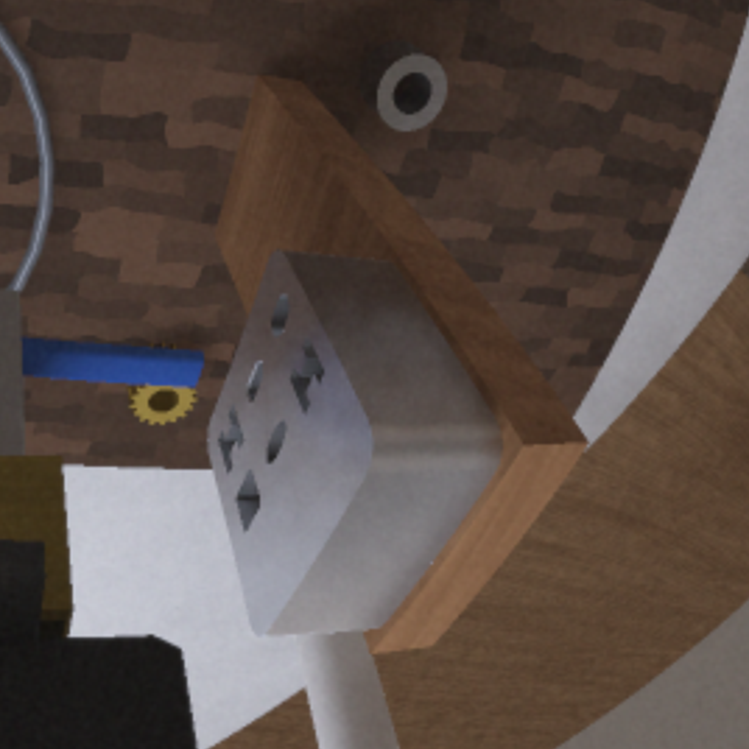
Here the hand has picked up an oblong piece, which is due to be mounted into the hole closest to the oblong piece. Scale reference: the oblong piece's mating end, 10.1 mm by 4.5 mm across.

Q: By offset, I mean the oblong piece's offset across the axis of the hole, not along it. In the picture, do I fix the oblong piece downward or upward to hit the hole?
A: Fix it downward in the picture.
